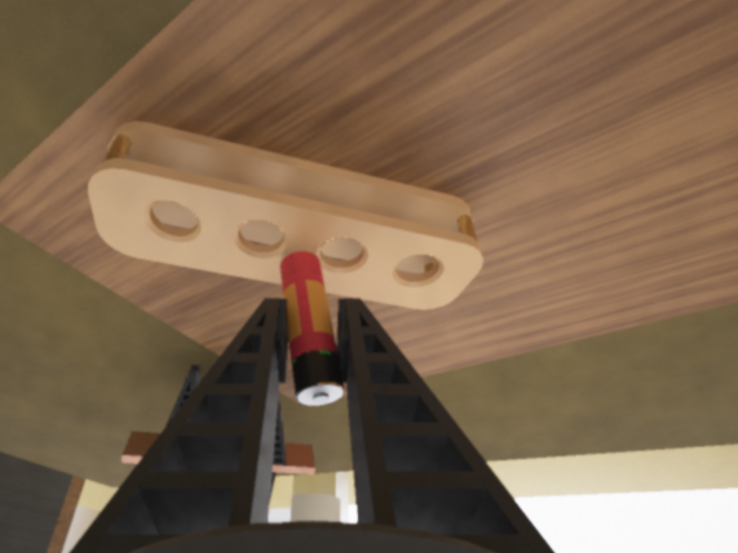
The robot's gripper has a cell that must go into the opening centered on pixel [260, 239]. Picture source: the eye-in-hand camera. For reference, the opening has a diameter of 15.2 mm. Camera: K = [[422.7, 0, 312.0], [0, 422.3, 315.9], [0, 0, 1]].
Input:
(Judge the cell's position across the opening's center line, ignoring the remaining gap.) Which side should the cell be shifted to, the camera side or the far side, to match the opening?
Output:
The camera side, 9 mm.
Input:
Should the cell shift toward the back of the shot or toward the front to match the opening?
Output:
Toward the front
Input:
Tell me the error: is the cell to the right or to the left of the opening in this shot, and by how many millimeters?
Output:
To the right, 14 millimeters
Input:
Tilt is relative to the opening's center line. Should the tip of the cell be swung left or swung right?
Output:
It should be swung right.
